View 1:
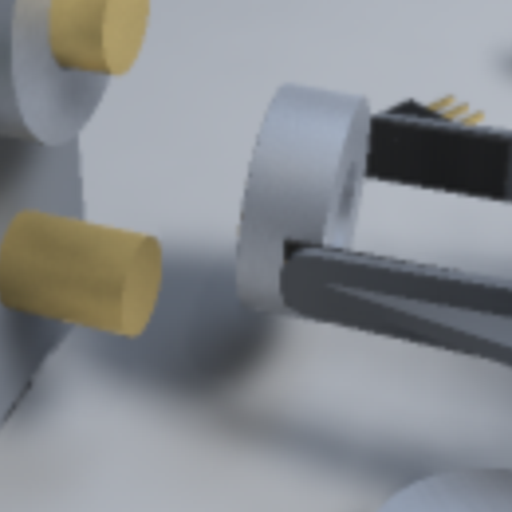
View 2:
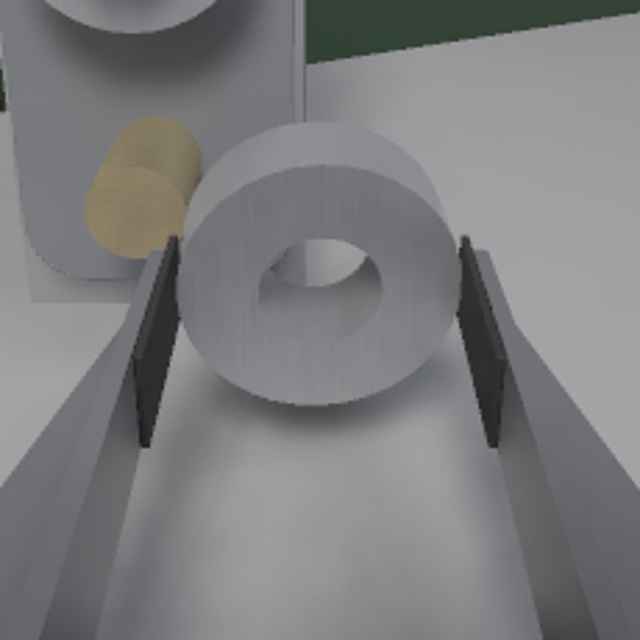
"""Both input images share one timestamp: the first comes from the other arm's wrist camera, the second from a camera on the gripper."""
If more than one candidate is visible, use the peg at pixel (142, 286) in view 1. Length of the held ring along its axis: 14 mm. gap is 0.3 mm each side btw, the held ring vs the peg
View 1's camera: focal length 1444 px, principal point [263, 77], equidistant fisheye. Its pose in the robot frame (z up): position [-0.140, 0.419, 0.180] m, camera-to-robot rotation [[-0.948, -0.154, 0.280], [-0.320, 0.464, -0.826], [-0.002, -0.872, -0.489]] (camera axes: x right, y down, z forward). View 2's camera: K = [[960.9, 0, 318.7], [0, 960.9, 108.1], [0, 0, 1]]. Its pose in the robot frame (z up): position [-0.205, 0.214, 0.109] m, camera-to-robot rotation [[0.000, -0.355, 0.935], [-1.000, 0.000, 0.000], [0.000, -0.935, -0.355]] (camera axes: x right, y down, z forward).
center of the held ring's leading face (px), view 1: [266, 195]
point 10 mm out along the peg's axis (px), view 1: [198, 298]
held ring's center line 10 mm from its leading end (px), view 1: [321, 205]
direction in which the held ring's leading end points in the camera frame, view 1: [-0.96, -0.17, 0.20]
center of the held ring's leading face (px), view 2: [314, 239]
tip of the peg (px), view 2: [135, 213]
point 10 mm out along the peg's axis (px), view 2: [124, 242]
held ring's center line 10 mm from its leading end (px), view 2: [318, 275]
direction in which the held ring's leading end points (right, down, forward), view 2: [-0.06, -0.40, 0.91]
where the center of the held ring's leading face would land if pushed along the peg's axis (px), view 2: [314, 206]
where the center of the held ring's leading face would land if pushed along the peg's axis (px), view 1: [206, 183]
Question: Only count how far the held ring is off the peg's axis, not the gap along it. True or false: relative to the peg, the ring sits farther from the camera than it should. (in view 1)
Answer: True
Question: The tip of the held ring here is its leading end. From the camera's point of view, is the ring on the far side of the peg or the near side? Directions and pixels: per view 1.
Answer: The far side
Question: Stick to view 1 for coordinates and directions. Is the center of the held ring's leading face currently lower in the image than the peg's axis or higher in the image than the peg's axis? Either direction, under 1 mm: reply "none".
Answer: higher
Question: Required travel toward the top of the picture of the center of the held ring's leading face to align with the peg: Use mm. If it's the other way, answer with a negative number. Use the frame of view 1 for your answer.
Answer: -20
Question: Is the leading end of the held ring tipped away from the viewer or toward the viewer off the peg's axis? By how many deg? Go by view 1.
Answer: toward, 5 degrees
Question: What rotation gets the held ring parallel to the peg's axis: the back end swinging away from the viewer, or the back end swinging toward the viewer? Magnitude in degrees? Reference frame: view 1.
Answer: toward, 5 degrees
